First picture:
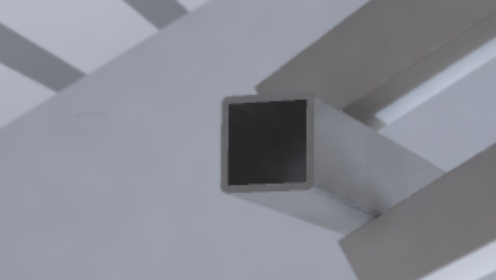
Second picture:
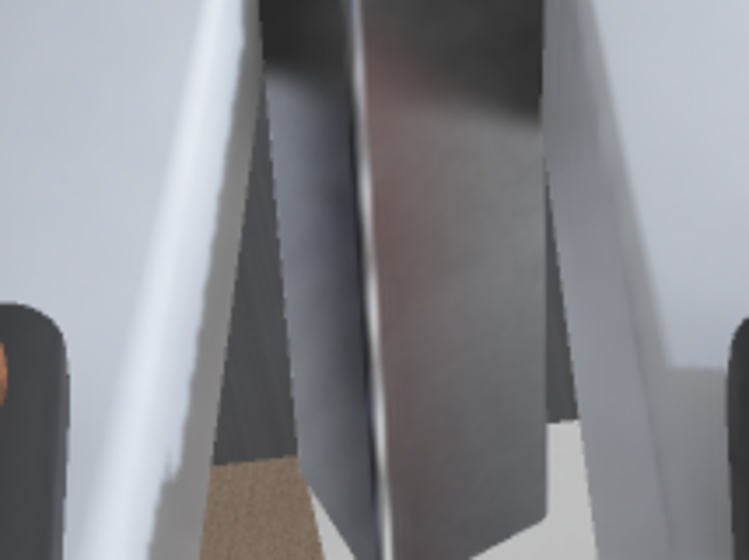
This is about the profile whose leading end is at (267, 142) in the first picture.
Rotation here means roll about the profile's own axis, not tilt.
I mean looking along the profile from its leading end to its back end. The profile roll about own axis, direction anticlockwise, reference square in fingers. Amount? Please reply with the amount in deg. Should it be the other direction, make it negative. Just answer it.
-29
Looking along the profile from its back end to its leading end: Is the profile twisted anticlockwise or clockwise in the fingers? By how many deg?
Anticlockwise, 29 degrees
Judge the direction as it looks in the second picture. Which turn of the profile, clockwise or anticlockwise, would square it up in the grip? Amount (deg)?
Clockwise, 29 degrees
